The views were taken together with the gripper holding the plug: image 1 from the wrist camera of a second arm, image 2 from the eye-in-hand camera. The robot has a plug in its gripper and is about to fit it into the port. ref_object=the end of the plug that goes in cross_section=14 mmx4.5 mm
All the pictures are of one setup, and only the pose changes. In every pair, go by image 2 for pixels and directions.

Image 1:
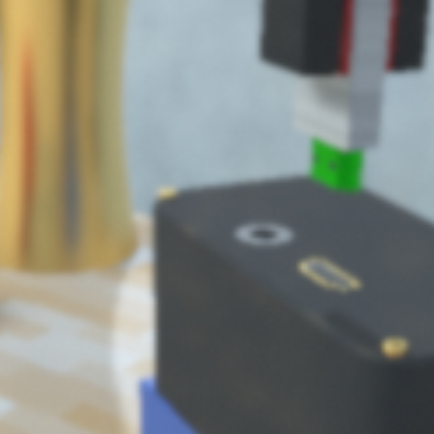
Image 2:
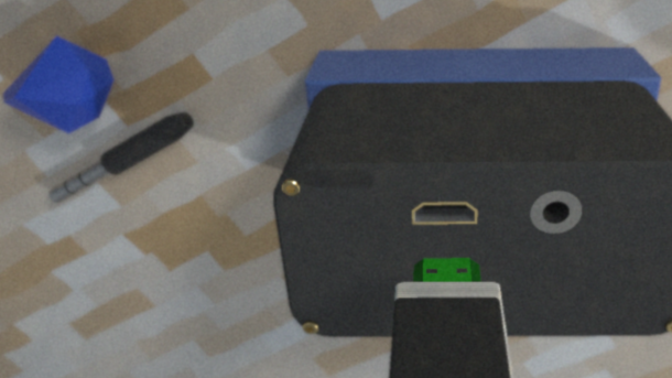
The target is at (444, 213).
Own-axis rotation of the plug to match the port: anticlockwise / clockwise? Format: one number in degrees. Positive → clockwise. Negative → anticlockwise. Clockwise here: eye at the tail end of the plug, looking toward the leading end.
0
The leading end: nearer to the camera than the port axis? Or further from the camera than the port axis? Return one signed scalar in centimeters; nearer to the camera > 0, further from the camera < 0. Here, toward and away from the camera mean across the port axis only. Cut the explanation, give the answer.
0.00
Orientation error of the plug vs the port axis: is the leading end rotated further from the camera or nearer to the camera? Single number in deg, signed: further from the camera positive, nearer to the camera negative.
0
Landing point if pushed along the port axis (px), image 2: (444, 213)
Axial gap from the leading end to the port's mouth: 1.93 cm

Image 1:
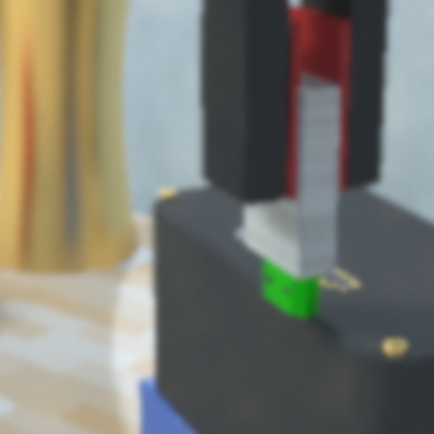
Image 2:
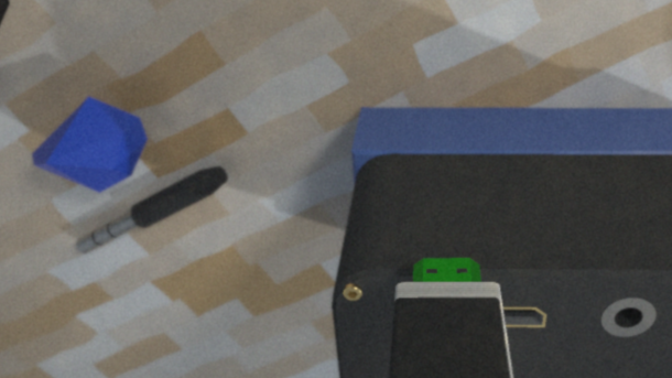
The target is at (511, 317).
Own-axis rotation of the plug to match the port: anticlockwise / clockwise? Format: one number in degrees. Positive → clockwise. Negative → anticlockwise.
1
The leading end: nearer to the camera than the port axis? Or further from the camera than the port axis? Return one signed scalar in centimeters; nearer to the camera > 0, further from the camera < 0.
1.93
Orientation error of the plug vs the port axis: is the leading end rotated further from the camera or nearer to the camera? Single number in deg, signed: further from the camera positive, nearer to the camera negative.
2
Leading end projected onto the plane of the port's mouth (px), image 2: (446, 258)
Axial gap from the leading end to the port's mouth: 0.24 cm
